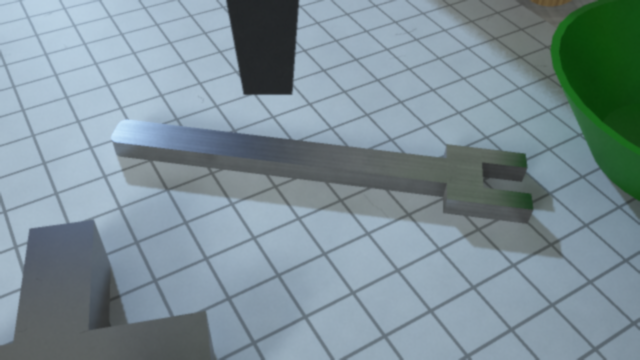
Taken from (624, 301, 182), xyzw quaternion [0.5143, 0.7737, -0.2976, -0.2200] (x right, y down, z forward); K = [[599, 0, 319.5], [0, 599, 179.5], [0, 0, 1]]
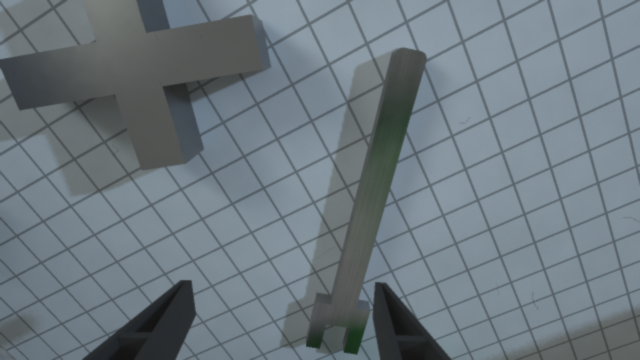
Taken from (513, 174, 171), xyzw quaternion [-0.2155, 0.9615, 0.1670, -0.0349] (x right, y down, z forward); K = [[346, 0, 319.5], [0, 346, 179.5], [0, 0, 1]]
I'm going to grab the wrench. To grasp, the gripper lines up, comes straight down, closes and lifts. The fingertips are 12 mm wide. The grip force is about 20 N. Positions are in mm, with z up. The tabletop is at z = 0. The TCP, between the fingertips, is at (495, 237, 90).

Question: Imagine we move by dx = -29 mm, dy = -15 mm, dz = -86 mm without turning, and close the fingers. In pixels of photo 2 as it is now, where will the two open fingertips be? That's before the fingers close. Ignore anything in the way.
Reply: (315, 186) and (414, 187)

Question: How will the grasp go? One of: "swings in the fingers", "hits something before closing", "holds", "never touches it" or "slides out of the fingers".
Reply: holds

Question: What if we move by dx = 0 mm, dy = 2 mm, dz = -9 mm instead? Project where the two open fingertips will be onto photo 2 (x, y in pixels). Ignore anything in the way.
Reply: (202, 283) and (366, 285)

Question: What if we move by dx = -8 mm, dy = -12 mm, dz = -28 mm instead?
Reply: (253, 229) and (398, 231)

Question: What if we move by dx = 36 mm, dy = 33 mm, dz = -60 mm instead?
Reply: (141, 238) and (252, 239)
